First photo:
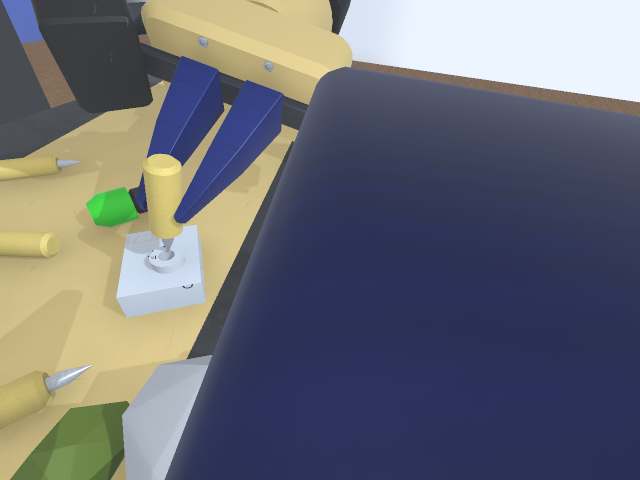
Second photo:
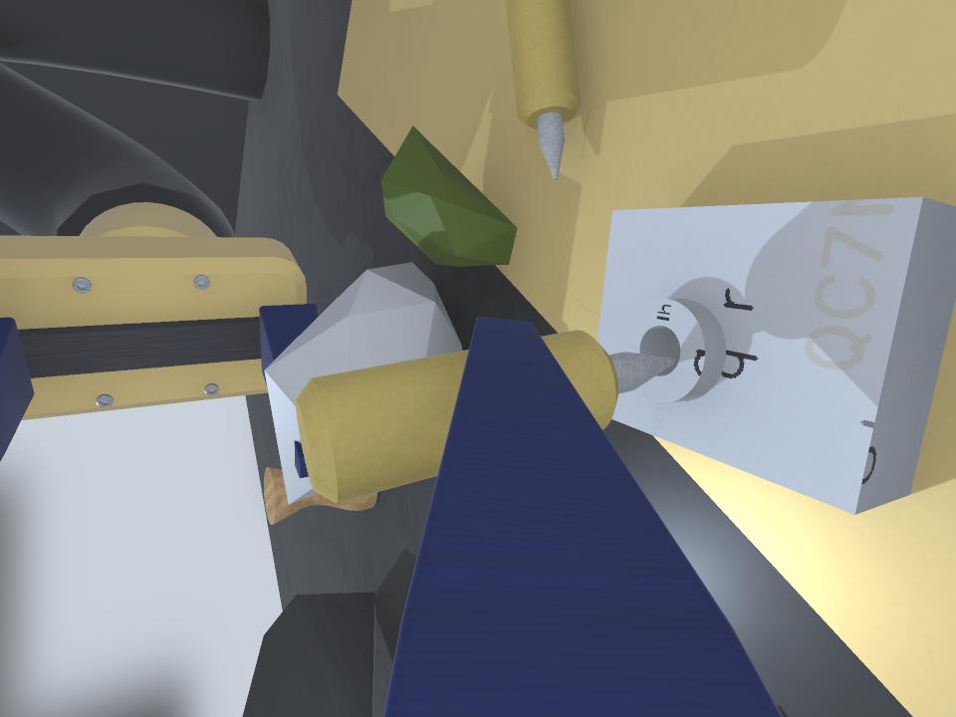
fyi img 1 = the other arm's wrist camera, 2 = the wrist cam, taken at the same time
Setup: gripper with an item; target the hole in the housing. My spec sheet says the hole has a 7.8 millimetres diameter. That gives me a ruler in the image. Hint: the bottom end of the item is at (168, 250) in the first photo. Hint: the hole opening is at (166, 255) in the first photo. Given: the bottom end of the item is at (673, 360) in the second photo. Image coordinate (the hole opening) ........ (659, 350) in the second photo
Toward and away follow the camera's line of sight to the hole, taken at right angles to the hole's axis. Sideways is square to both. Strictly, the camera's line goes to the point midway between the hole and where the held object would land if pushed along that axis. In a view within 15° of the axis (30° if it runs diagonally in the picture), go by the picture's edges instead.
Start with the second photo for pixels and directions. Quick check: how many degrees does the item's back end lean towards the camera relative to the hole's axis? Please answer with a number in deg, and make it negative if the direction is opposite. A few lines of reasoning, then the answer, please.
If it were straight, the item would be seen about 39° from end-on
It's seen about 48° from end-on
Its back end leans 48 - 39 = 9° away from the camera, so its leading end points towards the camera
Answer: -9
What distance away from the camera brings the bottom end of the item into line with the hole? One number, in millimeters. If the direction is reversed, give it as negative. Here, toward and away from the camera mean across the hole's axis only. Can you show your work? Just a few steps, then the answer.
The second photo: leading end at (673, 360), hole at (659, 350)
The first photo: leading end at (168, 250), hole at (166, 255)
Let g be the gap along the axis, d the offset away from the second photo's camera, and s the offset downward in the second photo
s ≈ 1.6 mm
In the second photo it looks -1.9 mm out along the axis: 0.64 g + 0.76 d - 0.01 s = -1.9
In the first photo it looks 2.0 mm out along the axis: 0.76 g - 0.65 d + 0.01 s = 2.0
Solving: g = 0.3 mm, d = -2.7 mm
Answer: 2.7
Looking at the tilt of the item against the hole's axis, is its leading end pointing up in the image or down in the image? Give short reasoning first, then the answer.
Leading end at (673, 360)
50 mm back along its center line: (333, 437)
If it were straight, that would be at (343, 376)
The difference has a component of 65.0 px down in the image
At about 9.35 px/mm, that's 65.0 / 9.35 = 7.0 mm
Its back end leans asin(7.0 / 50) = 8° that way, so its leading end points up in the image
Answer: Up
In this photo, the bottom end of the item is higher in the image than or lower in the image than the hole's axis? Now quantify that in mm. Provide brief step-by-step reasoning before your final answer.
Leading end at (673, 360), hole at (659, 350)
Gap along the axis ≈ 0.2 mm
Pushed straight in, it lands at (674, 360)
Its miss has a component of 10.6 px down in the image
Scale that way ≈ 6.63 px/mm
Offset = 10.6 / 6.63 = 1.6 mm
Answer: Lower, 1.6 mm
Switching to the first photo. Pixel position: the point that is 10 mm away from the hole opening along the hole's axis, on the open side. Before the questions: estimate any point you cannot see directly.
(161, 240)
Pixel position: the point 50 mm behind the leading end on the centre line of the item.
(162, 167)
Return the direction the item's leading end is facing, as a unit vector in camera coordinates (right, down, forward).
[-0.25, 0.69, 0.68]
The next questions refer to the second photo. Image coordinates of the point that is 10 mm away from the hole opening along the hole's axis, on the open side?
(611, 352)
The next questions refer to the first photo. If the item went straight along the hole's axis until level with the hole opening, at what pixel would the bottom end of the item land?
(168, 251)
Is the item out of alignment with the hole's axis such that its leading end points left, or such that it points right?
Left
